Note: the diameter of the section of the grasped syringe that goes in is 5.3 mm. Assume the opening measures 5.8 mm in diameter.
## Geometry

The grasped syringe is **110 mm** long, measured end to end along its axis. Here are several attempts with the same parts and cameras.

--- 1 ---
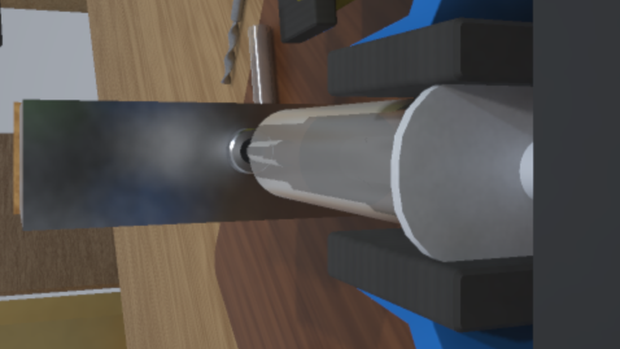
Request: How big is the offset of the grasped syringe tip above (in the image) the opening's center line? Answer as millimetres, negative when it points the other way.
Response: 0.0

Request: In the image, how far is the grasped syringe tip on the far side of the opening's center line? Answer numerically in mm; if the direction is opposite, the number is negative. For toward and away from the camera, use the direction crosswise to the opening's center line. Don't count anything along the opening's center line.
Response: 0.0

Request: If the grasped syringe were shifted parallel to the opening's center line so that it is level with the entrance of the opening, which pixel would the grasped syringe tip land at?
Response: x=252, y=151

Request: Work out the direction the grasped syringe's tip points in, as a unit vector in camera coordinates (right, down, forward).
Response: [-0.37, 0.00, 0.93]

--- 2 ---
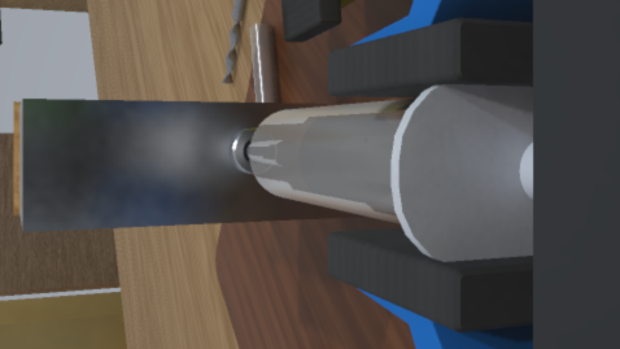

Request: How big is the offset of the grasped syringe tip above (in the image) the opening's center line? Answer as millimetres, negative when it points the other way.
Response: 0.0

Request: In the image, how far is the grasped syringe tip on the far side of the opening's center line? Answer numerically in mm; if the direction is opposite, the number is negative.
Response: +0.1

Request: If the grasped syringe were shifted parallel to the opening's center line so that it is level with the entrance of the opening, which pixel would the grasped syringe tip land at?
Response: x=256, y=151

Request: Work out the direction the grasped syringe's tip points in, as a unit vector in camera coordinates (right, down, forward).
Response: [-0.37, 0.00, 0.93]

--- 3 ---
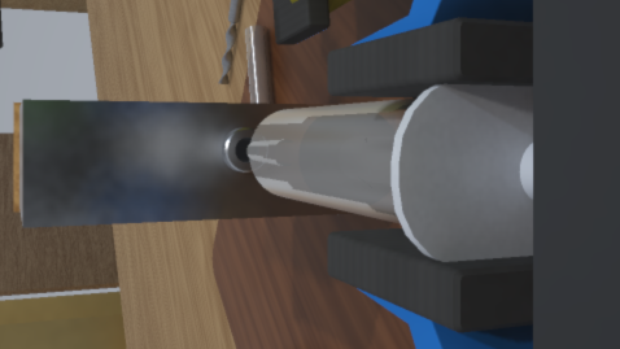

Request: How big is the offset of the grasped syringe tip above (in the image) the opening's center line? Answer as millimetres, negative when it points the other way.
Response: 0.0

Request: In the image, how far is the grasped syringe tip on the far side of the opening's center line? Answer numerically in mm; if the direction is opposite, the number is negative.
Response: -0.1

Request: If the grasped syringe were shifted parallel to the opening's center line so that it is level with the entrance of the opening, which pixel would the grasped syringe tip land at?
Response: x=247, y=150

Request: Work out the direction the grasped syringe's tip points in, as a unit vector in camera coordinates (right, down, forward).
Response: [-0.37, 0.00, 0.93]

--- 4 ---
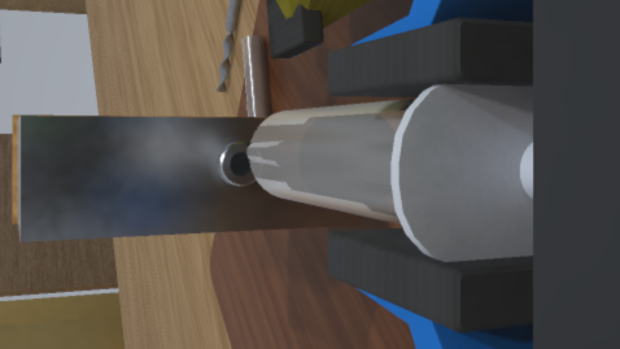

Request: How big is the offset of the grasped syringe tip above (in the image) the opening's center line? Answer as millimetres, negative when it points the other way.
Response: +3.0

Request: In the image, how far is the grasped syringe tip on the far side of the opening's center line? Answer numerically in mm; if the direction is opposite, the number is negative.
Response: 0.0

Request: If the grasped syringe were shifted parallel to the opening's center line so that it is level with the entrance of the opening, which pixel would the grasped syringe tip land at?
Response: x=243, y=151

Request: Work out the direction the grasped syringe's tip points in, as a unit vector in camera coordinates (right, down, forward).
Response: [-0.37, 0.00, 0.93]

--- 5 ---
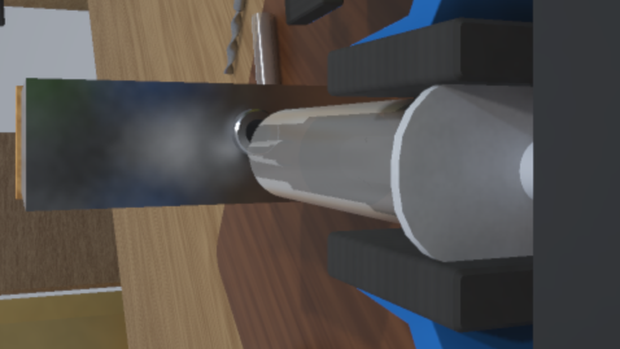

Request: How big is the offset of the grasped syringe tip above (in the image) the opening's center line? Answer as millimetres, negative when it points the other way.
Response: -4.2

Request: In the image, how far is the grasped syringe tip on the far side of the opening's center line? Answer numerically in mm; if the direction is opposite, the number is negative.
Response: -0.4

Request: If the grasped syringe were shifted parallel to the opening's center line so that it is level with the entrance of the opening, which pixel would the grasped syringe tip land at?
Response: x=256, y=151

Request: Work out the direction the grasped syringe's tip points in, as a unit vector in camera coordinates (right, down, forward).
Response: [-0.37, 0.00, 0.93]

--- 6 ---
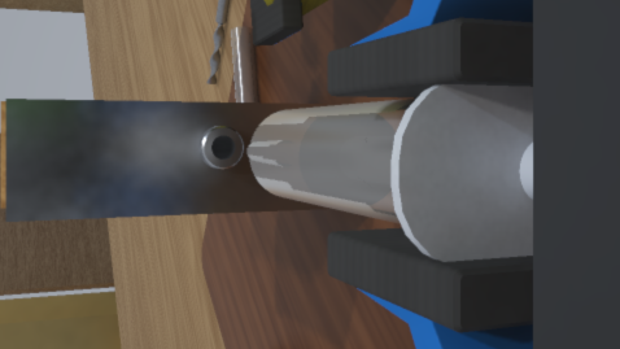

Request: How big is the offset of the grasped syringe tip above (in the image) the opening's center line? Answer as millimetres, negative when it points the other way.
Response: -0.4

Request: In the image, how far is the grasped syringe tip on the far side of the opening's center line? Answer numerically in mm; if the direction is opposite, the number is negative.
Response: +3.4

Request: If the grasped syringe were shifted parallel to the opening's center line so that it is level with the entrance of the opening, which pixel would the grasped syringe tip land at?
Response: x=236, y=150

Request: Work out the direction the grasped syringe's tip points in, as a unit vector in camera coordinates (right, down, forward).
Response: [-0.37, 0.00, 0.93]

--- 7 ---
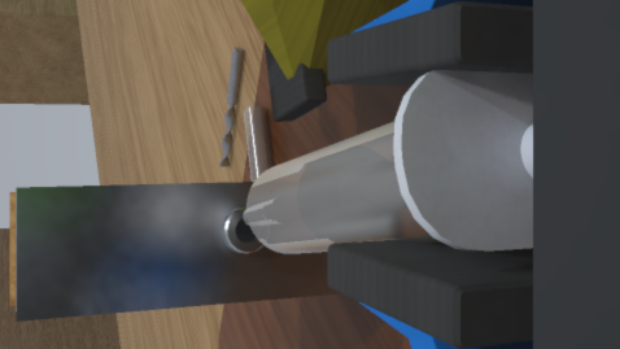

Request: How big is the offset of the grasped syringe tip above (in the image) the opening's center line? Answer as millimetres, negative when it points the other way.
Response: +3.0

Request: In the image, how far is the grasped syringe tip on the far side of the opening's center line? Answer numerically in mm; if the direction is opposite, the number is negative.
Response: +0.1

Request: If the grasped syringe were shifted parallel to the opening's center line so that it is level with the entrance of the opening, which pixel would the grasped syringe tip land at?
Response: x=247, y=216

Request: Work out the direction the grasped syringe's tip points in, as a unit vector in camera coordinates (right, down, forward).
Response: [-0.38, 0.17, 0.91]

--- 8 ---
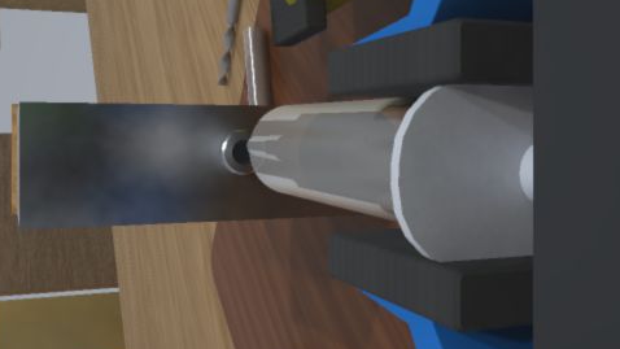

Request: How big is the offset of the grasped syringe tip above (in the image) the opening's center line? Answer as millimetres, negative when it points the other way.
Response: +1.6

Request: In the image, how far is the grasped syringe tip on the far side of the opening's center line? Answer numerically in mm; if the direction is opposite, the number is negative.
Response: +0.5

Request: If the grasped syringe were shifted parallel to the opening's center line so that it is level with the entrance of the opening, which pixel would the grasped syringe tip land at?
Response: x=246, y=145

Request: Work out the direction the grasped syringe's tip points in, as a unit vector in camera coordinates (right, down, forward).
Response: [-0.37, -0.01, 0.93]
